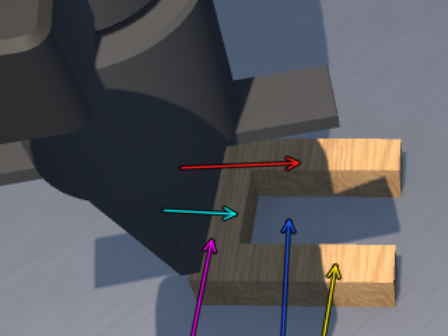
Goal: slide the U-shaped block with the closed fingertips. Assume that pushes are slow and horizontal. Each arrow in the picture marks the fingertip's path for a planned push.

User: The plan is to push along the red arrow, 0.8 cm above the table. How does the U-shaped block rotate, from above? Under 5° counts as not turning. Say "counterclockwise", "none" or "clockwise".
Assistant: clockwise
